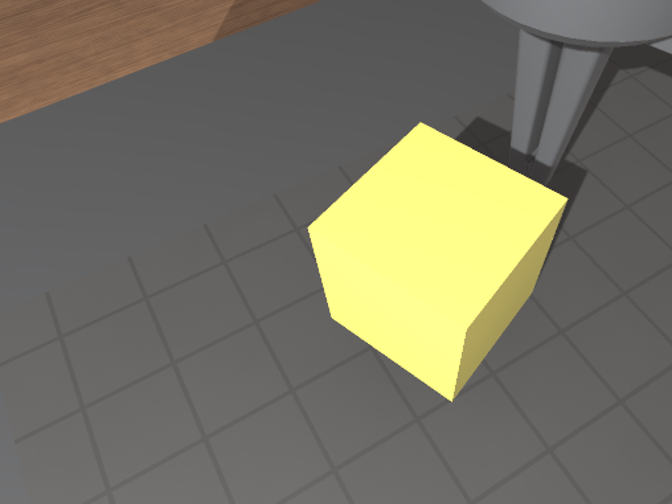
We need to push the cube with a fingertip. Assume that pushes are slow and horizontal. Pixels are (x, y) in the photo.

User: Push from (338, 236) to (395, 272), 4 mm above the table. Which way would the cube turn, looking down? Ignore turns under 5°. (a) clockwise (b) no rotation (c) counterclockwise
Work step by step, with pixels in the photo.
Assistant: In the photo, it goes mostly right.
The center of mass is at (436, 264). Projected to the push's height, it's at (433, 299).
The push's line passes through the center of mass.
Pushing right, through the center of mass, slides it with almost no turn.
Answer: b
